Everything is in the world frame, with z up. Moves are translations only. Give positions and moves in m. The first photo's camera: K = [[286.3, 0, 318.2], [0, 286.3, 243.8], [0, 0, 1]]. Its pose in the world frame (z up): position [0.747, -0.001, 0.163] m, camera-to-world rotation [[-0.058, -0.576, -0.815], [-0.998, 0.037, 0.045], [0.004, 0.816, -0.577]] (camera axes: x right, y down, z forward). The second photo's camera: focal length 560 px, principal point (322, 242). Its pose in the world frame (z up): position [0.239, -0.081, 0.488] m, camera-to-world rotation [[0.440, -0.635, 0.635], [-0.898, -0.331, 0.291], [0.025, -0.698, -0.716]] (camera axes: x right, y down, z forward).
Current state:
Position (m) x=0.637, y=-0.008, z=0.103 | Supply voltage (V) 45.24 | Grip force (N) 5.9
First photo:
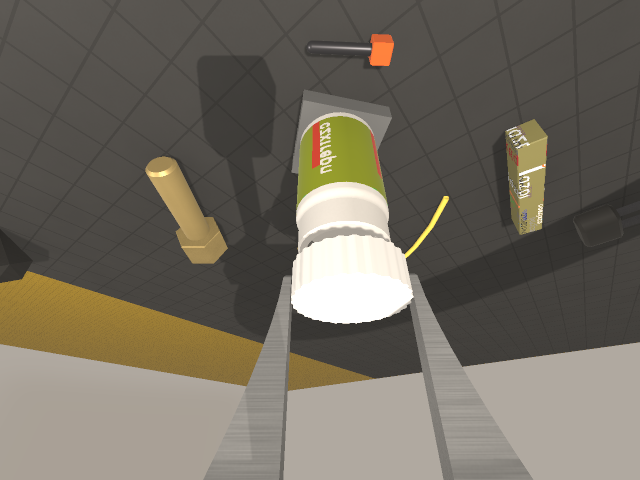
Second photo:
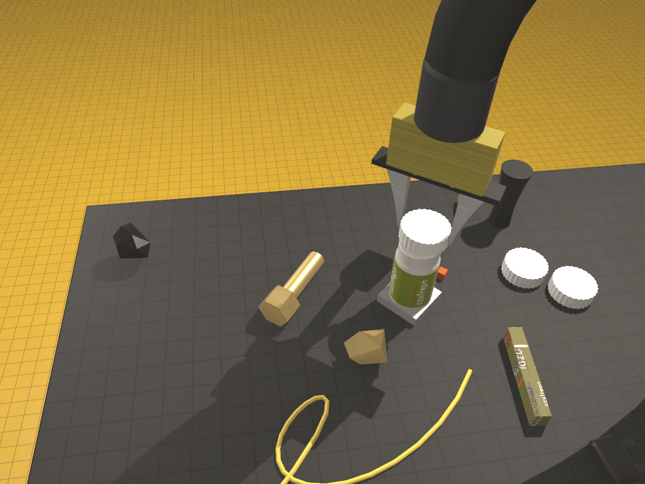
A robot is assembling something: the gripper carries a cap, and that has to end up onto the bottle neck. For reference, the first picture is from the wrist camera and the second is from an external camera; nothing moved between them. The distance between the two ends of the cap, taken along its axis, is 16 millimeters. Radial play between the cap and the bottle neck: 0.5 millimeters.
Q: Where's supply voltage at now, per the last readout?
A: 45.24 V
